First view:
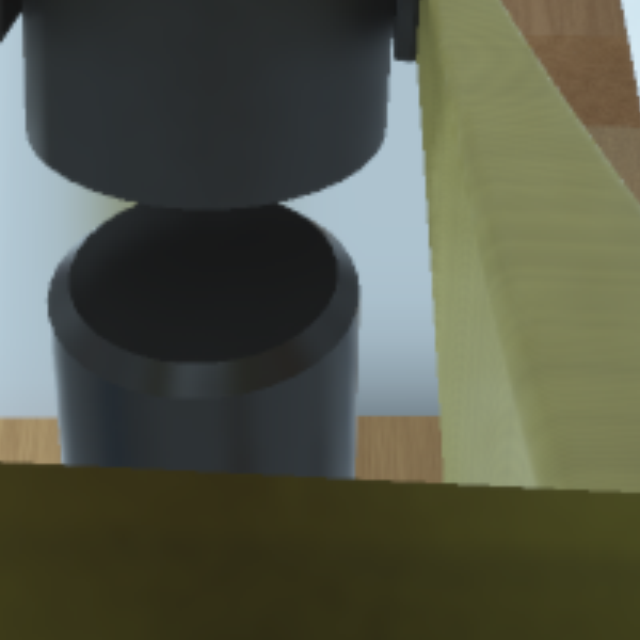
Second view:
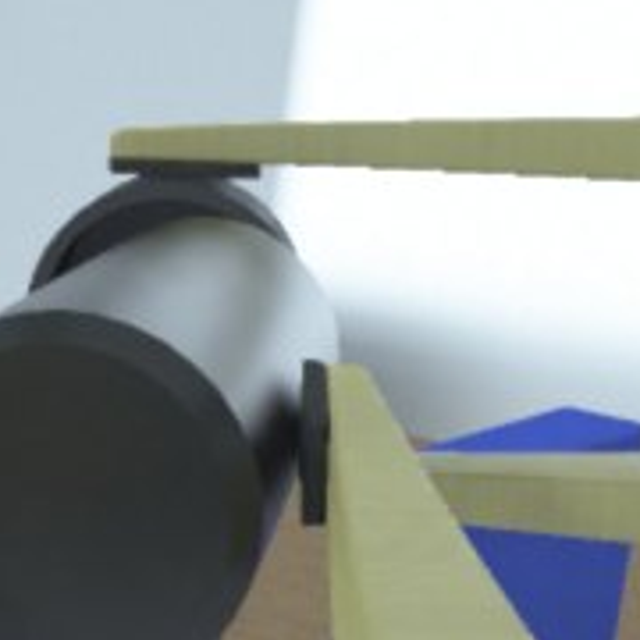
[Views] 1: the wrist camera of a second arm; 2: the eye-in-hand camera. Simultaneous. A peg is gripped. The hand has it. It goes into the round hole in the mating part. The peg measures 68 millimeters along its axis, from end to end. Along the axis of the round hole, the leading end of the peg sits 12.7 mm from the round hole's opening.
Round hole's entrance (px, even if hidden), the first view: [207, 118]
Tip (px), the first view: [204, 270]
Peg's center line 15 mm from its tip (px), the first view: [208, 396]
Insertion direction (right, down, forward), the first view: [0.04, -0.94, -0.34]
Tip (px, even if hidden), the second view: [208, 347]
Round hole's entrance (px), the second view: [166, 325]
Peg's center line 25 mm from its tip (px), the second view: [166, 393]
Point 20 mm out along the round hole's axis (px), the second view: [154, 352]
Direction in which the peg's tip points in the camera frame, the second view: [0.12, -0.19, 0.97]
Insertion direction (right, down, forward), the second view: [0.01, -0.18, 0.98]
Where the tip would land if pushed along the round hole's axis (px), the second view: [212, 330]
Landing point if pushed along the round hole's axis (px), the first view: [205, 145]
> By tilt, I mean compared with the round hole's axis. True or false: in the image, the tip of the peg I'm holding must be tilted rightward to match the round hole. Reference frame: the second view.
False
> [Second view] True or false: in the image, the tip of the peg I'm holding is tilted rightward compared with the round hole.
True
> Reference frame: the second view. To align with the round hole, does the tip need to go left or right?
Left
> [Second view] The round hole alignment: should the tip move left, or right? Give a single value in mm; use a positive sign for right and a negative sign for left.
-5.2
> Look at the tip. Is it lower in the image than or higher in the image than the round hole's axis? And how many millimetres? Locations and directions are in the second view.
0.6 mm lower
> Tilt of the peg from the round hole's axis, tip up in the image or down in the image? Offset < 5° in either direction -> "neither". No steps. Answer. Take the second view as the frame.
neither
